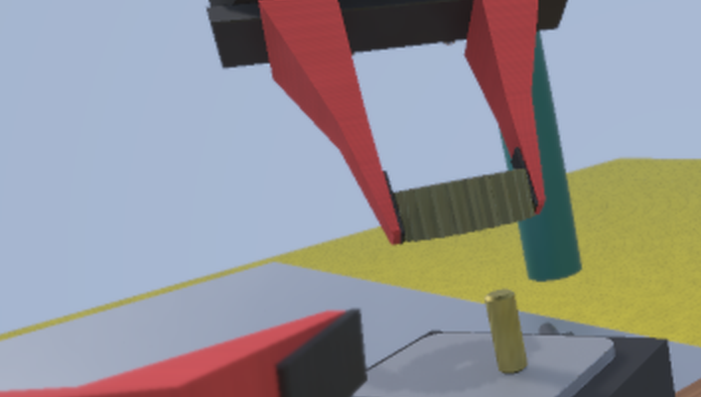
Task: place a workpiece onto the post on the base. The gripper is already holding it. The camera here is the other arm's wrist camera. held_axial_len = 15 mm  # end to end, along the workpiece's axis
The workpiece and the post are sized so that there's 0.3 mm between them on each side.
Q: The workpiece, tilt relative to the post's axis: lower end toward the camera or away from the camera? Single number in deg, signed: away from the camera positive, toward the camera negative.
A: -8

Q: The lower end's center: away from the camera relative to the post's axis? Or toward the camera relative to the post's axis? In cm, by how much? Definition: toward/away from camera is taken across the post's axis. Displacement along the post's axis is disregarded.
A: Can't tell exactly from this view: somewhere between 0.30 cm toward and 0.70 cm away. A closer look or another angle would help.

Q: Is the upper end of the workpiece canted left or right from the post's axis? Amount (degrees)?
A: left, 1°

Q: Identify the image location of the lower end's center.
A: [470, 227]

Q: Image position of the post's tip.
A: [498, 292]

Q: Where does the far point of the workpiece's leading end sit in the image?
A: [470, 224]

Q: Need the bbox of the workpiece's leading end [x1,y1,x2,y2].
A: [411, 216, 528, 240]

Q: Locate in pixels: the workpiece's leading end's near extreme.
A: [470, 232]

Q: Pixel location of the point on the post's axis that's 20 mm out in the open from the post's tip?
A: [487, 231]

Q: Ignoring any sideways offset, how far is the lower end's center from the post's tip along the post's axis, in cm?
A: 2.23 cm

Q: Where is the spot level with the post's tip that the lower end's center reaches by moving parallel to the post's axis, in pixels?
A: [484, 296]
